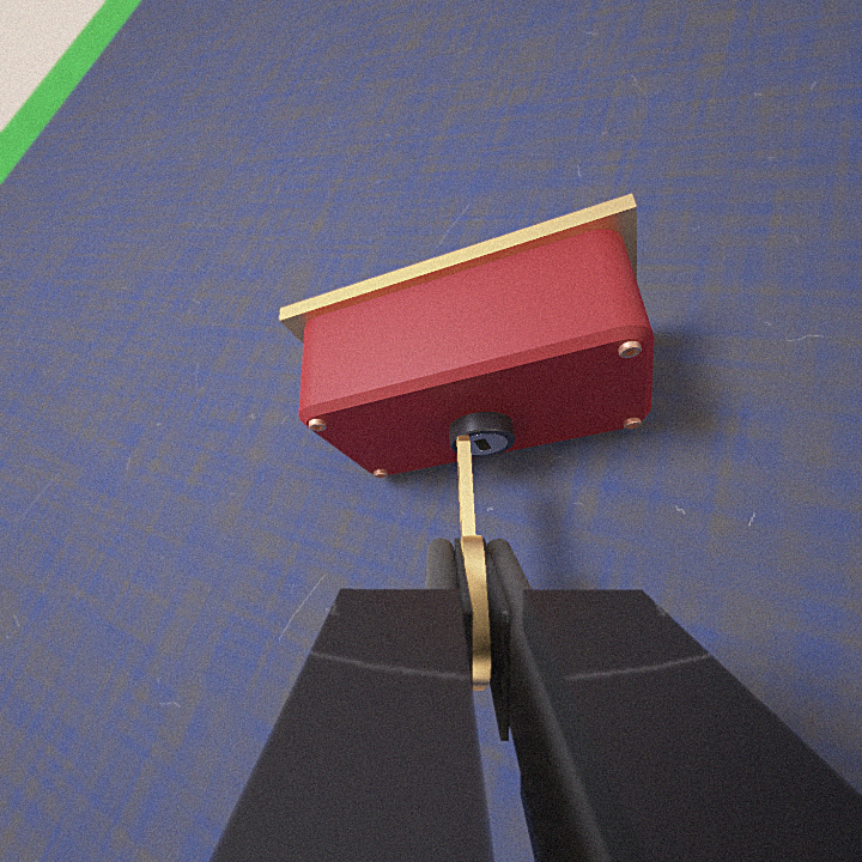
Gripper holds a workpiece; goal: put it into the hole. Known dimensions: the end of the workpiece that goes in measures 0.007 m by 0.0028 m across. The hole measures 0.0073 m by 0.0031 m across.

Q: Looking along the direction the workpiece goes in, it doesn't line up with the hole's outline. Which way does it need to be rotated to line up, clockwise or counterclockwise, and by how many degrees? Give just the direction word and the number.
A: counterclockwise 20.4
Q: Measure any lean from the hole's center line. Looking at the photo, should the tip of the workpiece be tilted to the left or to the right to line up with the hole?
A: To the left.
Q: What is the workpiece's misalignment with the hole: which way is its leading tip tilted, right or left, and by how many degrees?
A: Right, 2.1 degrees
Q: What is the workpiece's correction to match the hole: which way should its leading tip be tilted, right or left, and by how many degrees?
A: Left, 2.1 degrees
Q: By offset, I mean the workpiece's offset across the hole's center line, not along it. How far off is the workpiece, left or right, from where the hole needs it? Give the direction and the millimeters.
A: 5 mm left
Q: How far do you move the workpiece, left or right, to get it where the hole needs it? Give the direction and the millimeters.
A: 5 mm right
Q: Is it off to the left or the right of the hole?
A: left
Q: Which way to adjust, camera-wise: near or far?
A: Far.
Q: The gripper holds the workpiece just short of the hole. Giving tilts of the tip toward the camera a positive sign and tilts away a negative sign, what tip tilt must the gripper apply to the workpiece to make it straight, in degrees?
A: +4.6°
